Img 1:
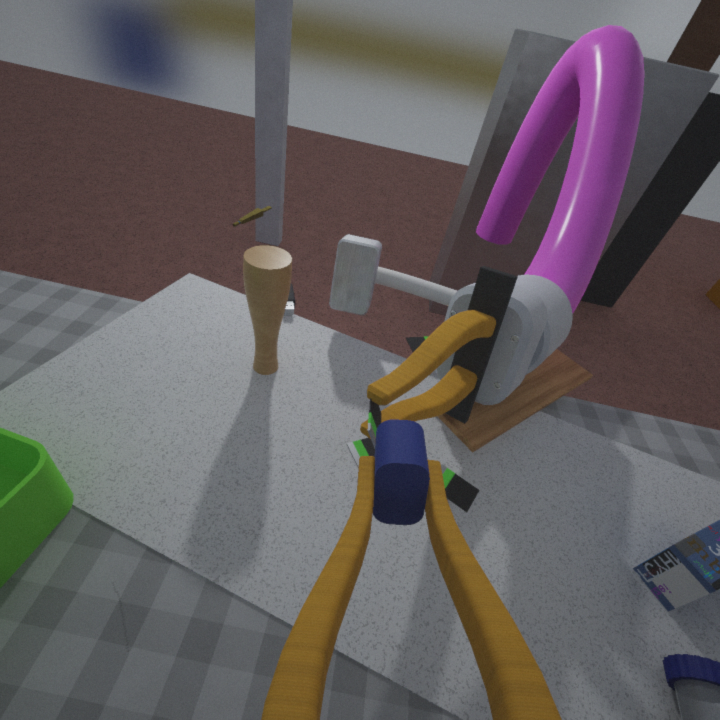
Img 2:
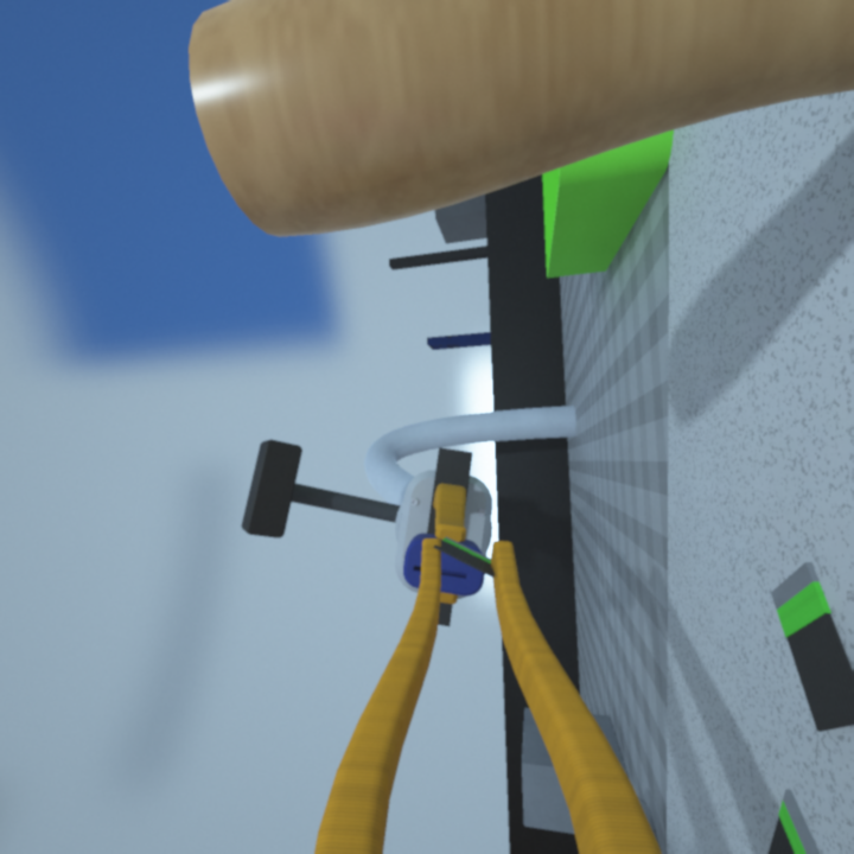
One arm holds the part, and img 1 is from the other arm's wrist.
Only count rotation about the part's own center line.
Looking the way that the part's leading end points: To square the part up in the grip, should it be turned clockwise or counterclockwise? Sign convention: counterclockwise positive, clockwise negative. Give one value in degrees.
23
